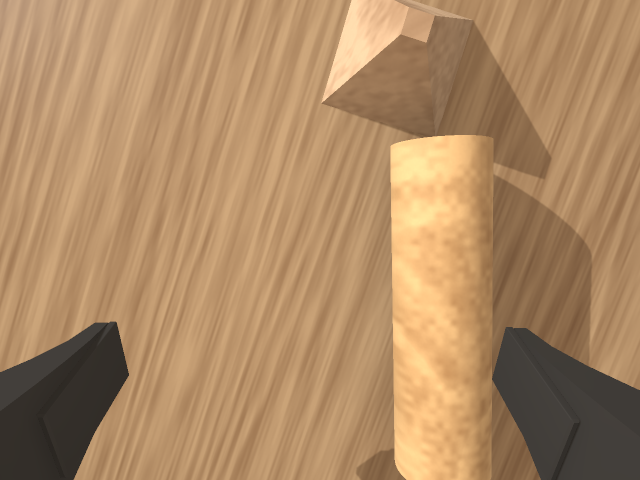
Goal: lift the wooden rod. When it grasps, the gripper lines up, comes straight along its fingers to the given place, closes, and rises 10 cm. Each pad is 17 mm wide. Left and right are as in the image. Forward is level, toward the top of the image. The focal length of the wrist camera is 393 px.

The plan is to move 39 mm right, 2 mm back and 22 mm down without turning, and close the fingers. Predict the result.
It's held firmly, and lifts cleanly.

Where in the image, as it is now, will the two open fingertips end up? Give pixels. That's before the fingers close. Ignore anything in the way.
(284, 327) and (587, 331)

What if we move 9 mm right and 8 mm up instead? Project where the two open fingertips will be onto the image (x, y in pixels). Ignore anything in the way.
(147, 360) and (552, 365)

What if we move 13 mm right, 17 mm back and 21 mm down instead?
(201, 377) and (506, 380)
